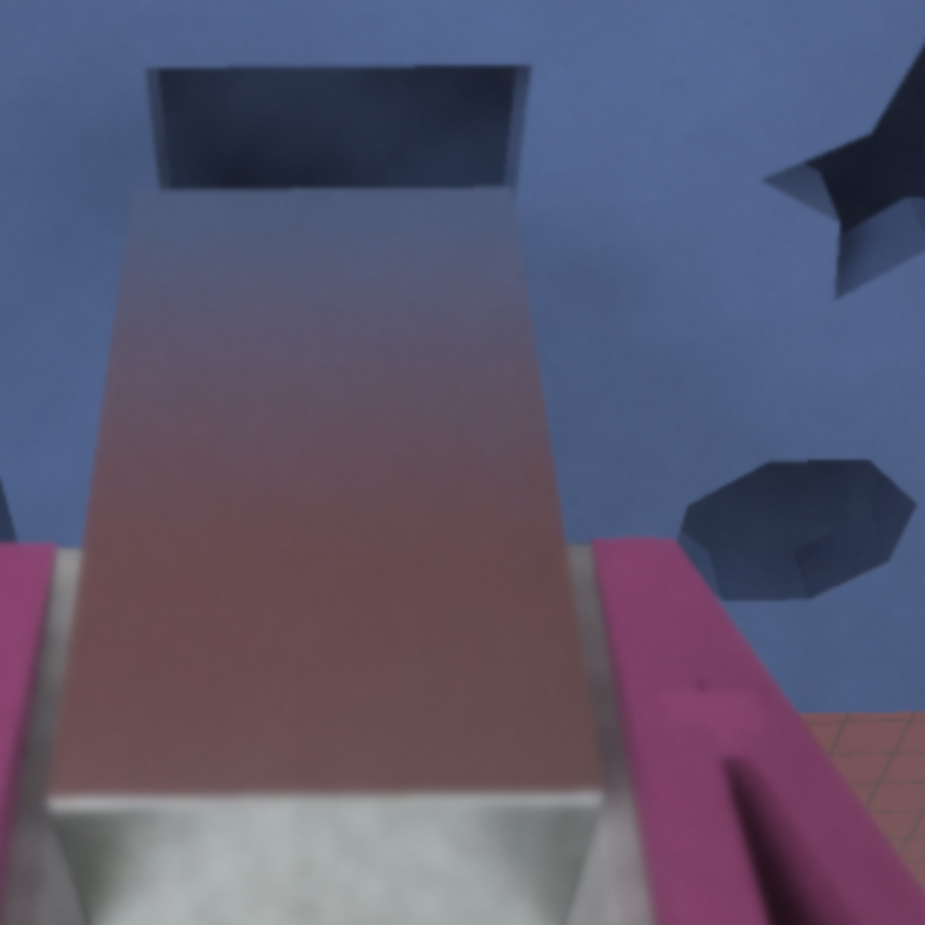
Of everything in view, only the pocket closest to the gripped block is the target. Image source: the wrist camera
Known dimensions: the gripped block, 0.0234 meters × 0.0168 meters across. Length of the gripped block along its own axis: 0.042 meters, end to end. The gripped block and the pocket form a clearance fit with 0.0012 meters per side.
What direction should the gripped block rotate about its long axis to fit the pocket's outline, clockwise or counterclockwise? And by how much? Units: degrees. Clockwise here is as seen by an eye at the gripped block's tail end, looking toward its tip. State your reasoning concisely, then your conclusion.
Across its tip, its midline runs from (146, 290) to (498, 287)
Matched to the pocket, that would run from (146, 290) to (498, 287)
So it's rolled about 0°
Answer: 0°
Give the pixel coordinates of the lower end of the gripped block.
(322, 289)
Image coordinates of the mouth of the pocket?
(338, 183)
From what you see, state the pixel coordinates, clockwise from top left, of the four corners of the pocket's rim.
(144, 67), (531, 64), (505, 283), (170, 286)
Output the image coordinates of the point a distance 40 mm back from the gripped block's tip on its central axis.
(326, 855)
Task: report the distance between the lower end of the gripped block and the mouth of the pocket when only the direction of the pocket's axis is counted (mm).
11.4 mm
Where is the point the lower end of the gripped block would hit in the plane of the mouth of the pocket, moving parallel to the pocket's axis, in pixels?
(322, 183)
